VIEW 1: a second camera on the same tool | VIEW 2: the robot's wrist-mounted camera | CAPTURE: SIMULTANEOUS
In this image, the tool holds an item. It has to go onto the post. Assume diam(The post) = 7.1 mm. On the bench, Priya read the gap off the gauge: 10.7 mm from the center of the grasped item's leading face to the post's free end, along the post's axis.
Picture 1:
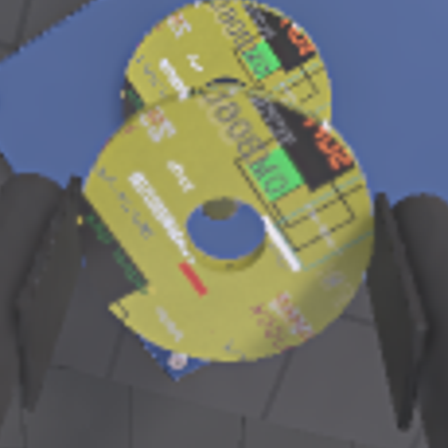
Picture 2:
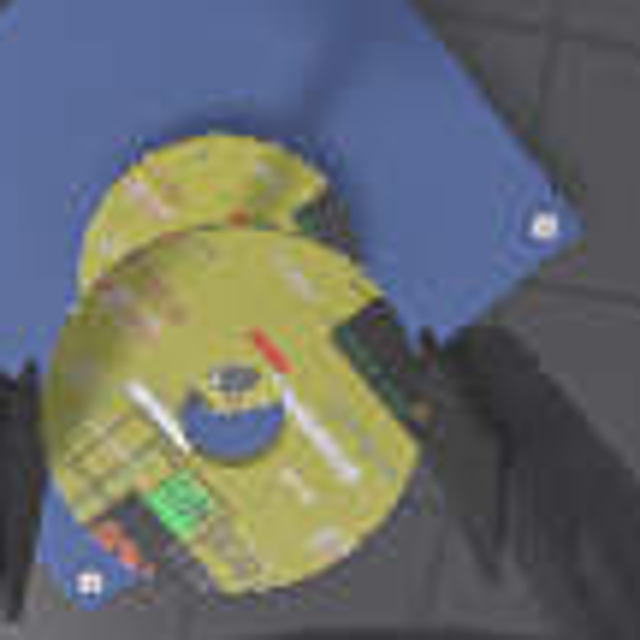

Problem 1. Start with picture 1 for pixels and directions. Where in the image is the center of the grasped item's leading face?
[226, 223]
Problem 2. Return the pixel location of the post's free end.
[219, 204]
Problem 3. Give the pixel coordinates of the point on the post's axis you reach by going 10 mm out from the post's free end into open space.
[217, 228]
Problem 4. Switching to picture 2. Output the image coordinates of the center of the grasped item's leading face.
[231, 405]
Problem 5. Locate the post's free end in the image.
[237, 369]
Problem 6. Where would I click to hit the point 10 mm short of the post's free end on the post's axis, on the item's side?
[241, 392]
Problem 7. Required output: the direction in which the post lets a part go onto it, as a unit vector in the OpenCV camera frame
[0.09, -0.20, 0.98]
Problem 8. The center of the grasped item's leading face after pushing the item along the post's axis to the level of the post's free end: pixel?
[228, 381]
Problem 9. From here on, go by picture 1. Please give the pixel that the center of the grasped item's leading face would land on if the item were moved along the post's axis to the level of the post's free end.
[227, 197]
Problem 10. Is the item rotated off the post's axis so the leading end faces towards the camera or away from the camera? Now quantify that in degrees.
0°
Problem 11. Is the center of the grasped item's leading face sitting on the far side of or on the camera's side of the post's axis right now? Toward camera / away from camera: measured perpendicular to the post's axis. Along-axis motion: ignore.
camera's side
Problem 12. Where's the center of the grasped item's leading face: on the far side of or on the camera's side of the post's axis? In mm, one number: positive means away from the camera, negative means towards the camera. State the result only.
-1.5
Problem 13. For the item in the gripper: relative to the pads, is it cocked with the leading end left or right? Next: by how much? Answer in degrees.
Can't tell exactly from this view: probably between 25° left and 7° right. A closer look or another angle would help.
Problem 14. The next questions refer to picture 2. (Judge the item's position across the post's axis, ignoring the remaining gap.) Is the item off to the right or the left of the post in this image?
The left
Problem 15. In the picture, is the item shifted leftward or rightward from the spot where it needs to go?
It's shifted leftward.
